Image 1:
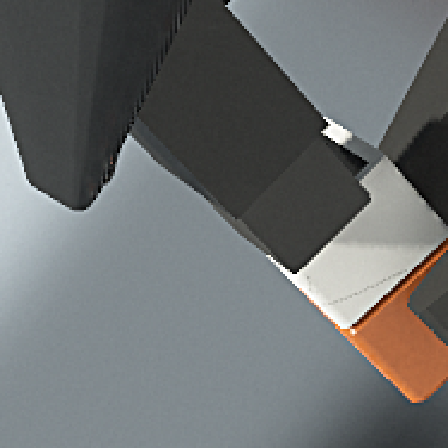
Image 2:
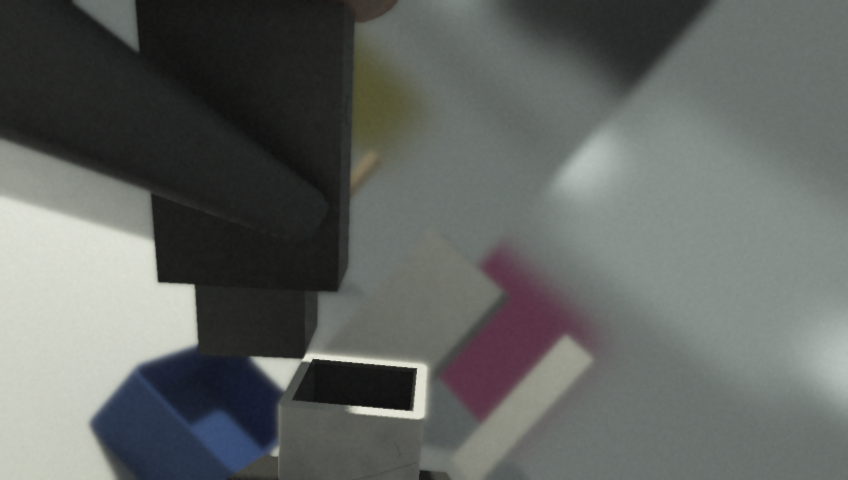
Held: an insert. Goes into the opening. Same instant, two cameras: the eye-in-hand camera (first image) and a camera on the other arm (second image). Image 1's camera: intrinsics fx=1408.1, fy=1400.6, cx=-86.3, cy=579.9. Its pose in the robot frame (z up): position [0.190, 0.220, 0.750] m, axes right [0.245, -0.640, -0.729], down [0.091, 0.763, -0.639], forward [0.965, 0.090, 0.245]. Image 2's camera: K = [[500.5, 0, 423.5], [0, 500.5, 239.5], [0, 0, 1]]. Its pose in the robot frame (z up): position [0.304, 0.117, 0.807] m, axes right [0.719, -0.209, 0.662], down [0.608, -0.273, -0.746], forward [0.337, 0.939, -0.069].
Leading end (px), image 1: (305, 219)
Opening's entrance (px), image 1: (299, 184)
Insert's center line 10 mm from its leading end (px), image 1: (236, 145)
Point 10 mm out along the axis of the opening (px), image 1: (236, 116)
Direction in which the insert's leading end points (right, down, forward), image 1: [0.72, 0.55, 0.41]
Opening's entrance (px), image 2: (359, 383)
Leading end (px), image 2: (262, 341)
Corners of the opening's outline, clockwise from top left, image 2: (315, 360), (414, 369), (409, 409), (296, 398)
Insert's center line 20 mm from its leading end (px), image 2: (258, 200)
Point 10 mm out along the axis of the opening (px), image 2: (362, 314)
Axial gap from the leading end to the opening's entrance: 3 mm
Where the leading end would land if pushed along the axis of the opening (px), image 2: (262, 363)
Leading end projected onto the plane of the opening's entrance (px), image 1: (327, 244)
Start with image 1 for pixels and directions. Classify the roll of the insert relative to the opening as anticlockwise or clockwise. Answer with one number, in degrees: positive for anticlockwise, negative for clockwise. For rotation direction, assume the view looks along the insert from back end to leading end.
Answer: 3
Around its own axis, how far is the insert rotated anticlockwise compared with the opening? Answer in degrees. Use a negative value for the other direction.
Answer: 3
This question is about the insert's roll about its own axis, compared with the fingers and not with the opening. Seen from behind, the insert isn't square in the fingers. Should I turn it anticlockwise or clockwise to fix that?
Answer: anticlockwise
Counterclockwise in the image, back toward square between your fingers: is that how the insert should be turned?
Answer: Yes
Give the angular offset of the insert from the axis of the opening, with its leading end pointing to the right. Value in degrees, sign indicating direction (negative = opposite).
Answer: 0
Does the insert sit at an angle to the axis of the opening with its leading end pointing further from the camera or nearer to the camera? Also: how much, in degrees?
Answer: Further, 1°
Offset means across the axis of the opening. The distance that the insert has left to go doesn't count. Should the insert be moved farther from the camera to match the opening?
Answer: Yes
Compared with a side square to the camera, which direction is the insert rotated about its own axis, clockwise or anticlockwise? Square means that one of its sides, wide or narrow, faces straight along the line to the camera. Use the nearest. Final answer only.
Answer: Anticlockwise
